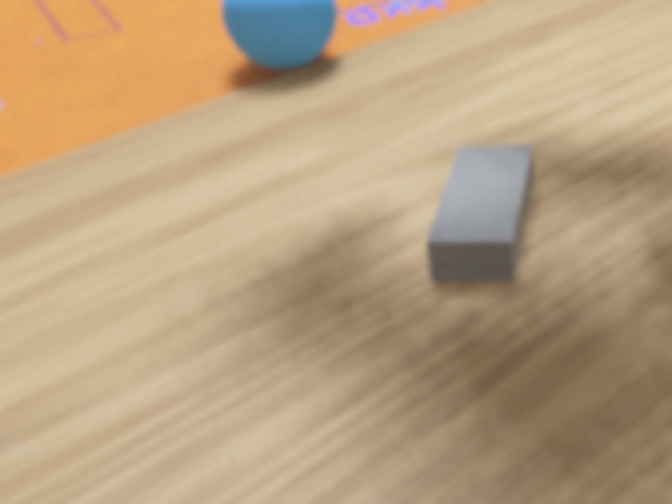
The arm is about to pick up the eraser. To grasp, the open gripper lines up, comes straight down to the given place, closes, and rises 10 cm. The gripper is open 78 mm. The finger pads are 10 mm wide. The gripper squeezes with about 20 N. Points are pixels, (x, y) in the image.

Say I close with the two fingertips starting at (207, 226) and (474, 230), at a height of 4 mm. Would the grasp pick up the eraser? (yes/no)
no
